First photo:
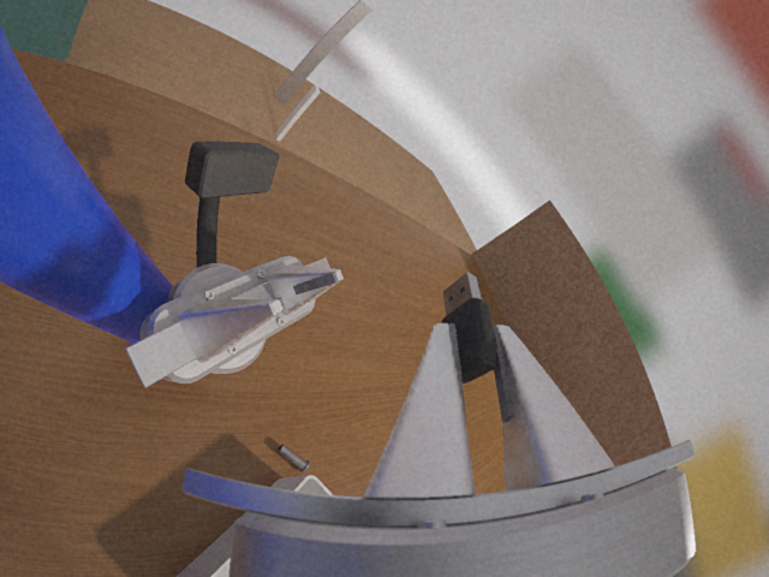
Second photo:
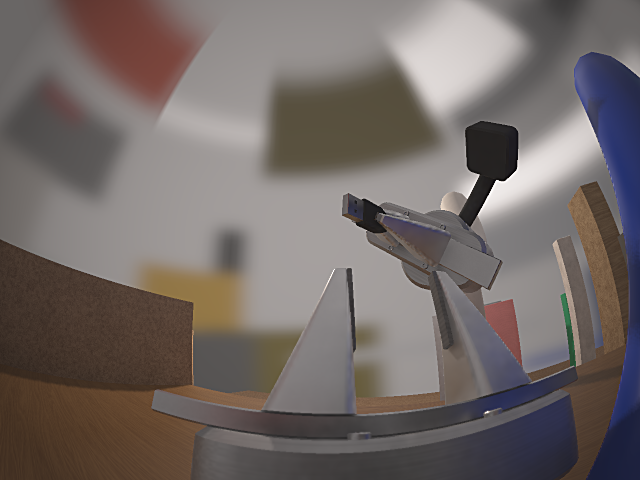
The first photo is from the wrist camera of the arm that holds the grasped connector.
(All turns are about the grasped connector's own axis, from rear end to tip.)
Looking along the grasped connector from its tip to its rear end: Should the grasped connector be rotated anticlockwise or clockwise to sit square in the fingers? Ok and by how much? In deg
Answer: 31 degrees clockwise
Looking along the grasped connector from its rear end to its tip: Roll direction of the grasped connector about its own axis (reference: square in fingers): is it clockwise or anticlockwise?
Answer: clockwise
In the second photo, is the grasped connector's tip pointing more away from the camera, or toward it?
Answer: toward
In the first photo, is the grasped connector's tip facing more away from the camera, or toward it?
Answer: away
